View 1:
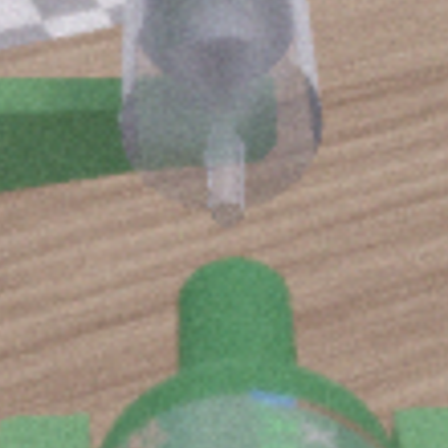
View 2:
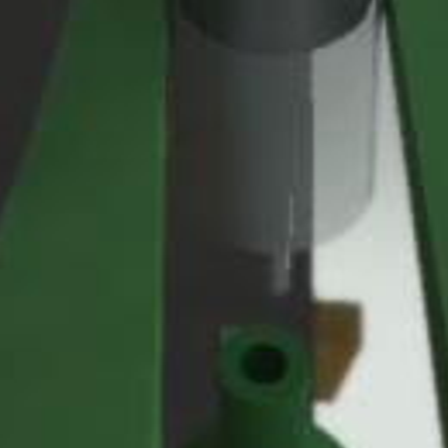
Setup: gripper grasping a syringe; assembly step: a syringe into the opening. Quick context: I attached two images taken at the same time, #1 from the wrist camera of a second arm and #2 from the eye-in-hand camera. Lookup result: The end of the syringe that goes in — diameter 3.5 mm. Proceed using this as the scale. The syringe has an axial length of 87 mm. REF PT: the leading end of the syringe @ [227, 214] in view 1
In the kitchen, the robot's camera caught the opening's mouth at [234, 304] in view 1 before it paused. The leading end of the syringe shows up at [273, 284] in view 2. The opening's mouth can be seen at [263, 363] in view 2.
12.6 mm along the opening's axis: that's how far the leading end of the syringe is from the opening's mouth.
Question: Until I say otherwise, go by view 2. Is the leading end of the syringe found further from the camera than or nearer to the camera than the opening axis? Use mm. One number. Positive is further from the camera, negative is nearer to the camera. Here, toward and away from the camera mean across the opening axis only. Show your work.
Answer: View 2: tip at [273, 284], opening at [263, 363]
View 1: tip at [227, 214], opening at [234, 304]
Let g be the gap along the axis, d the offset away from view 2's camera, and s the offset to the right in view 2
s ≈ 1.1 mm
In view 2 it looks 7.5 mm out along the axis: 0.61 g + 0.79 d = 7.5
In view 1 it looks -0.2 mm across the axis (right is positive): 1.0 d + 0.01 s = -0.2
Solving: g = 12.6 mm, d = -0.2 mm
Answer: -0.2
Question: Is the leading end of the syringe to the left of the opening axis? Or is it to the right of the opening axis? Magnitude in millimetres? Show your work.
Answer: Tip at [273, 284], opening at [263, 363]
Gap along the axis ≈ 12.6 mm
Pushed straight in, it lands at [273, 365]
Its miss has a component of 10.1 px to the right
Scale that way ≈ 9.5 px/mm
Offset = 10.1 / 9.5 = 1.1 mm
Answer: 1.1 mm right
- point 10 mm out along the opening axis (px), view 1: [230, 240]
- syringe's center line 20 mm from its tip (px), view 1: [220, 105]
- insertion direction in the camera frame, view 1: [0.02, 0.52, -0.86]
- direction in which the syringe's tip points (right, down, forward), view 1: [0.02, 0.52, -0.86]
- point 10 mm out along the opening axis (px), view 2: [263, 299]
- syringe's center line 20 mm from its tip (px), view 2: [274, 141]
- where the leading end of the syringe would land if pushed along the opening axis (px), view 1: [231, 294]
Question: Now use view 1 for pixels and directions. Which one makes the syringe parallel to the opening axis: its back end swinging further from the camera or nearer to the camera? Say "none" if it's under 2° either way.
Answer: none
